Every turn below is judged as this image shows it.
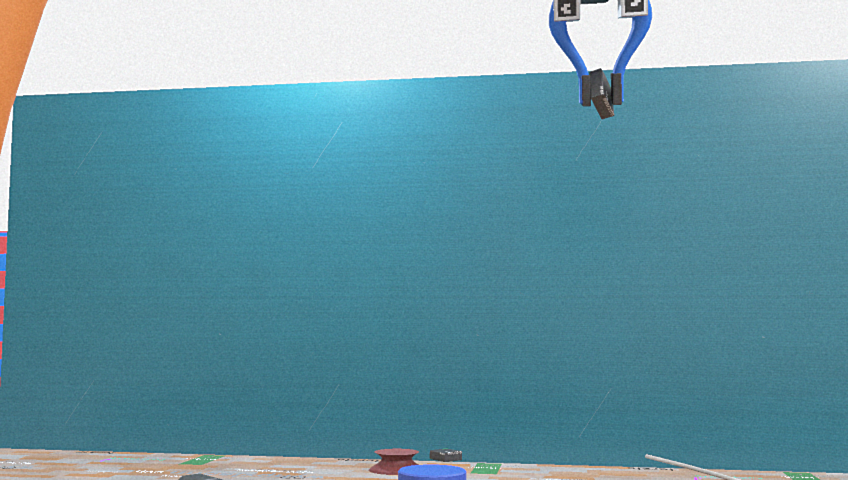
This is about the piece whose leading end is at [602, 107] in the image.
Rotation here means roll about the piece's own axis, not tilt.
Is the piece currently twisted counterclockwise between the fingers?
Yes
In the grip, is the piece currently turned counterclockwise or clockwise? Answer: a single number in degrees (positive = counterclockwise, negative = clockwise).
+20
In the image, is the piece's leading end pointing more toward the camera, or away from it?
Toward
